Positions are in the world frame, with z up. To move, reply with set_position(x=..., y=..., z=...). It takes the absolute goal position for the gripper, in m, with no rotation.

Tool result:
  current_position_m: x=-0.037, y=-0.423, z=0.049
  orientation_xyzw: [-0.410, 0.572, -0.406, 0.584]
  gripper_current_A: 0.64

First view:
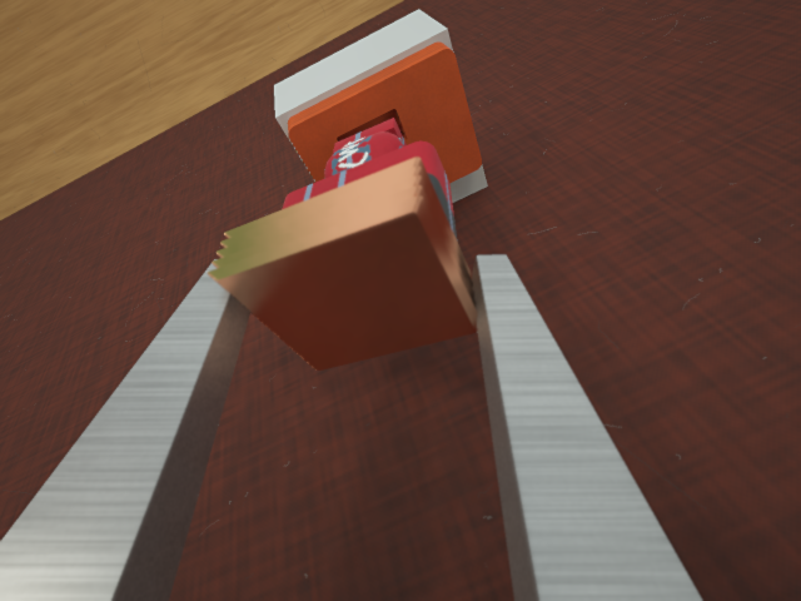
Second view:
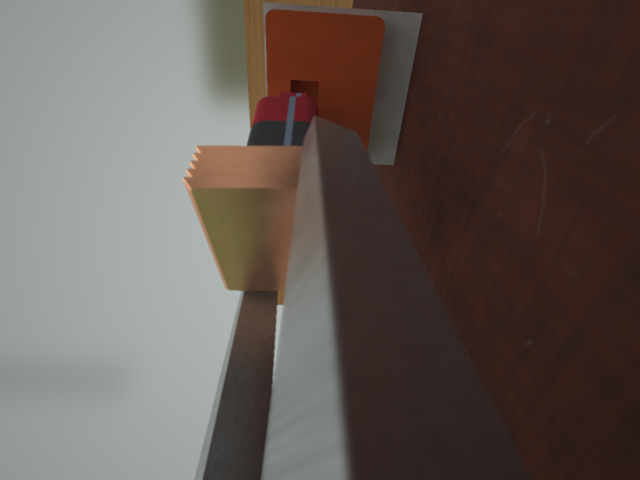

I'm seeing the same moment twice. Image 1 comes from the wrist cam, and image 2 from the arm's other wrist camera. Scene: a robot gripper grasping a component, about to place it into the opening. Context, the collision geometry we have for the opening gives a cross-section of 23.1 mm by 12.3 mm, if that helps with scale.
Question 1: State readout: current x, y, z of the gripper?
x=-0.037, y=-0.423, z=0.049

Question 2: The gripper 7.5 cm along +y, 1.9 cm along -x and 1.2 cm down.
set_position(x=-0.056, y=-0.348, z=0.037)
